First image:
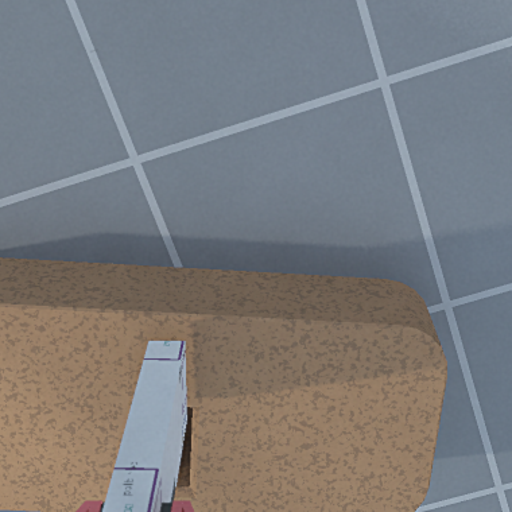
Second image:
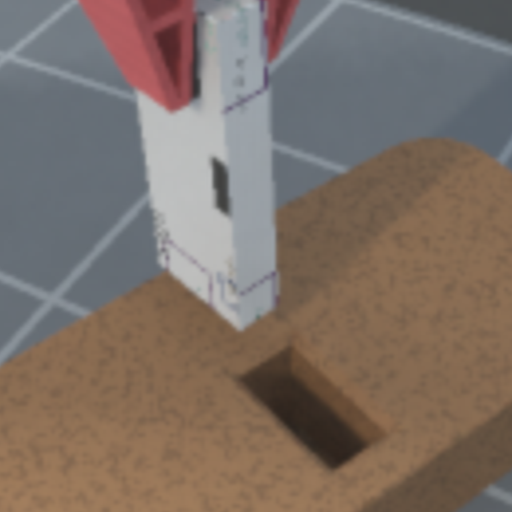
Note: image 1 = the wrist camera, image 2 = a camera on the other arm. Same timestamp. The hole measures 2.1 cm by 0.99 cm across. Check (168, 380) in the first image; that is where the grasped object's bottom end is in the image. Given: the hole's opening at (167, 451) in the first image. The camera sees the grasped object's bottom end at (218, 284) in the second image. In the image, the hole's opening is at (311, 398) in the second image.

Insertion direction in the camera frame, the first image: [-0.01, -0.36, 0.93]
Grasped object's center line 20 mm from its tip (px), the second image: (208, 180)

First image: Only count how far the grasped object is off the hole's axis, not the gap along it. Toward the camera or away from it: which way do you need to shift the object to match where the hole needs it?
Away

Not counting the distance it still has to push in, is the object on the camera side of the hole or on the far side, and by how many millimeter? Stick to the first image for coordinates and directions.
On the camera side, 21.3 mm.
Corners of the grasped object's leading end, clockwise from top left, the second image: (160, 264), (197, 241), (278, 305), (240, 331)
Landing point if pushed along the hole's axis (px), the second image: (219, 309)
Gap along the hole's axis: 5.2 mm
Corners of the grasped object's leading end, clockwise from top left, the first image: (149, 340), (185, 340), (187, 418), (152, 418)
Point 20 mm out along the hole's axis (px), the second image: (312, 300)

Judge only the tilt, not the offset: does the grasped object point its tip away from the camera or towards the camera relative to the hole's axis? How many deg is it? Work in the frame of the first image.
1 degree away

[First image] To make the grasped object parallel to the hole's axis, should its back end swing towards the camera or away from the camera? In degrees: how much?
1 degree away
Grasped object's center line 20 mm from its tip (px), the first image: (155, 442)
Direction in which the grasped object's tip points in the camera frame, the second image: [0.01, 0.62, 0.78]
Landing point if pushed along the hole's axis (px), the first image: (171, 365)

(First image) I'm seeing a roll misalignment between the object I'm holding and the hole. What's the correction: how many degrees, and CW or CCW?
3° CW

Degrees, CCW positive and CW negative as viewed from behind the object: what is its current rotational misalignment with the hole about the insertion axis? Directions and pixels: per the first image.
3°

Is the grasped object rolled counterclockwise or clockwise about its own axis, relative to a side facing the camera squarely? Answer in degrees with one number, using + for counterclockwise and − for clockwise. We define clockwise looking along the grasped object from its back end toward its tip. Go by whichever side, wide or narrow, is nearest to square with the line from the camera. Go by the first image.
+12

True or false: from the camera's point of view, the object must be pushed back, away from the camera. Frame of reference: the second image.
False

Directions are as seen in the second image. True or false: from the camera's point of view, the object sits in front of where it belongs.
False
